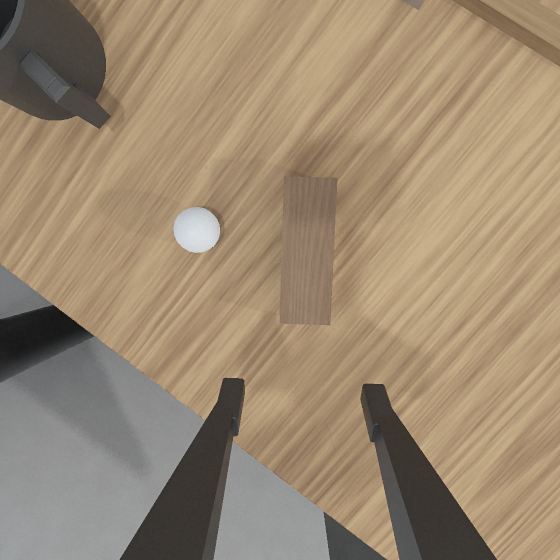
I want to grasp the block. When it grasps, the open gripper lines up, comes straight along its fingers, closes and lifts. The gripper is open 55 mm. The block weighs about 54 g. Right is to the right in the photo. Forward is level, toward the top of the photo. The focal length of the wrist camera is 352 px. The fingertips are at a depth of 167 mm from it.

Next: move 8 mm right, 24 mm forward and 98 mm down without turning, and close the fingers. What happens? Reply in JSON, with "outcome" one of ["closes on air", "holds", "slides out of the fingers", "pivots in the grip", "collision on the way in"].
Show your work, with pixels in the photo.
Open fingertips: (270, 302) and (345, 305)
Their height above the table: 12 mm
Way in: clear.
The fingers overlap it by 15 mm from their tips.
Width at the pads: 35 mm
Once gripped, the pads press on it head-on.
Weight: about 54 g
Center of mass: (306, 251)
The pads can hold that.
Answer: {"outcome": "holds"}

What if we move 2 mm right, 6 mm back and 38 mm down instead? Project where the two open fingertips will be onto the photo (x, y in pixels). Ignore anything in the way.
(256, 370) and (351, 373)

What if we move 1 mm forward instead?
(244, 384) and (361, 389)

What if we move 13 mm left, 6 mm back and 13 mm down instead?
(222, 387) and (329, 392)

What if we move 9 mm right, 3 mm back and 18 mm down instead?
(265, 378) and (370, 382)

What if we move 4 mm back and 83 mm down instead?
(258, 344) and (336, 347)

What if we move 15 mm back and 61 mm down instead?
(256, 370) and (340, 373)

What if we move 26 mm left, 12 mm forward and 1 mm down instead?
(190, 361) and (306, 366)
